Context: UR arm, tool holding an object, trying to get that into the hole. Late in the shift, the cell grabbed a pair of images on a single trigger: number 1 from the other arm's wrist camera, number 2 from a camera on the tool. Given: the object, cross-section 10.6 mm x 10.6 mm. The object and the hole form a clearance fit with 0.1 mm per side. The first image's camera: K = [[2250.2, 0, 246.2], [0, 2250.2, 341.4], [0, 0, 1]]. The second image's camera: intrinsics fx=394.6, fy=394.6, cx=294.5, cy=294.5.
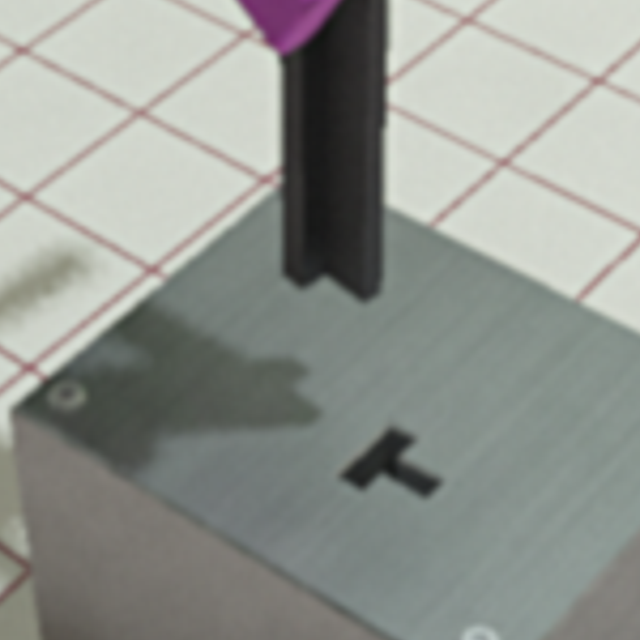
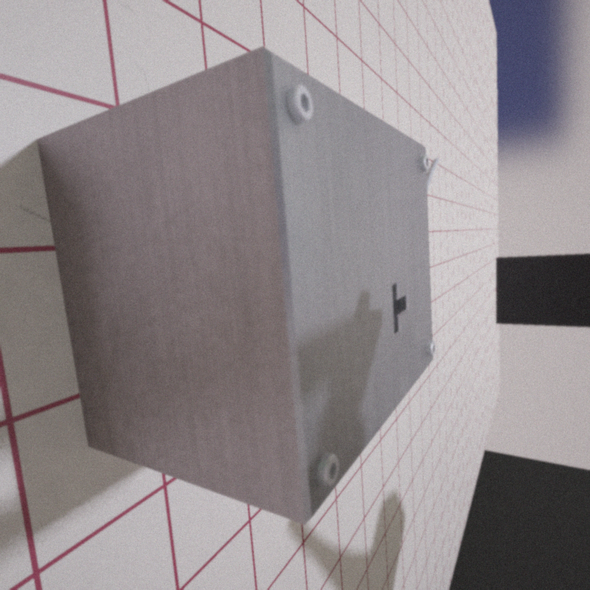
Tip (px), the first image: (343, 277)
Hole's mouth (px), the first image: (398, 468)
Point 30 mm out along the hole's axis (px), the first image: (405, 293)
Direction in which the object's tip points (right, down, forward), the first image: [0.02, 0.71, 0.70]
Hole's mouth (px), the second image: (401, 306)
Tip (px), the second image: (498, 290)
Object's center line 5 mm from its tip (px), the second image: (533, 290)
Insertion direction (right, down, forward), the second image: [-0.85, 0.00, 0.53]
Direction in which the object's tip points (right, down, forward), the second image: [-0.85, 0.00, 0.53]
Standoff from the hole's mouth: 0.021 m
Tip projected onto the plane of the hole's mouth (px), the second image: (380, 290)
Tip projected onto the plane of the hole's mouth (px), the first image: (341, 395)
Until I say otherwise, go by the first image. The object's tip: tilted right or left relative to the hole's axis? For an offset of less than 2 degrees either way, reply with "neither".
neither
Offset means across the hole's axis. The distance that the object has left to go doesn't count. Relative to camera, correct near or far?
Near
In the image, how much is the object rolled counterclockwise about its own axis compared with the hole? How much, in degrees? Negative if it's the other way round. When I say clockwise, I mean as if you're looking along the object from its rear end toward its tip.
-9
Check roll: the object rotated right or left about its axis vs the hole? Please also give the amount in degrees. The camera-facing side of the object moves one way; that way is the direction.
9 degrees left
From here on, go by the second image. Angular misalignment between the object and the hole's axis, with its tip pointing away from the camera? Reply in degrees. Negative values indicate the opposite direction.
0
